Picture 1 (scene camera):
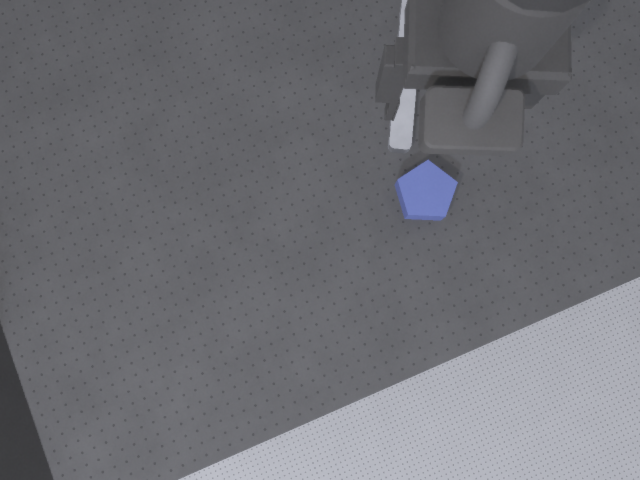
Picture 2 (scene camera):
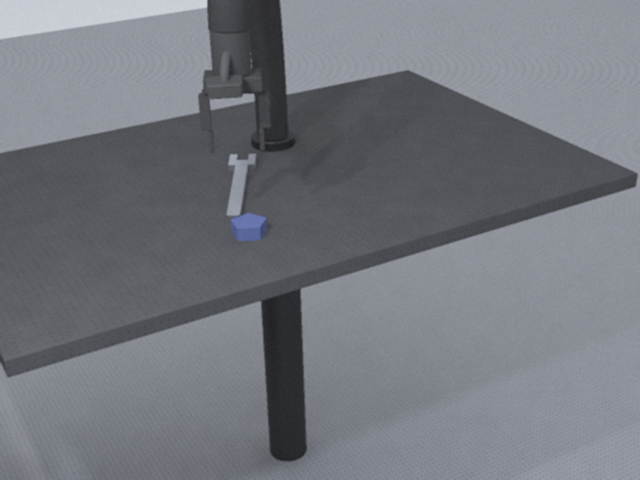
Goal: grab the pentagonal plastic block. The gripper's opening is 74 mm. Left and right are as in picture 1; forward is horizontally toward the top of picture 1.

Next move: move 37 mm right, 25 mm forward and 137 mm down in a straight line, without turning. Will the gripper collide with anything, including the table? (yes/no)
yes
